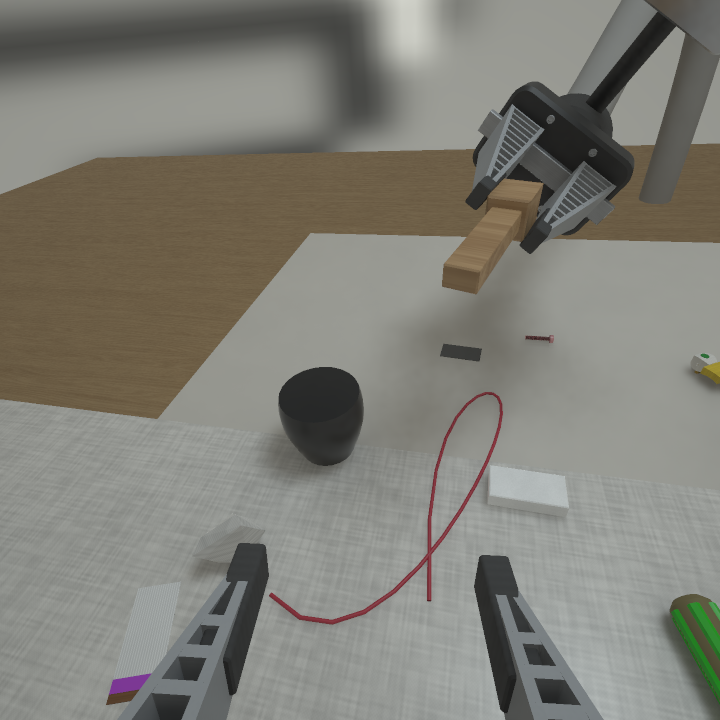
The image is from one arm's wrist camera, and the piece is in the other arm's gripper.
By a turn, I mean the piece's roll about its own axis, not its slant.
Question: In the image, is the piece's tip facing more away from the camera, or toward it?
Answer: Toward
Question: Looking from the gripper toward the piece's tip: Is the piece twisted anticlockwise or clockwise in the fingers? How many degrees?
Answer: Clockwise, 30°
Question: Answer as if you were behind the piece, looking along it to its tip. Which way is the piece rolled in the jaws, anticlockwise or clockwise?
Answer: Clockwise
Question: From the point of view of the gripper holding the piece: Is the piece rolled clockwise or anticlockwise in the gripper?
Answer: Clockwise
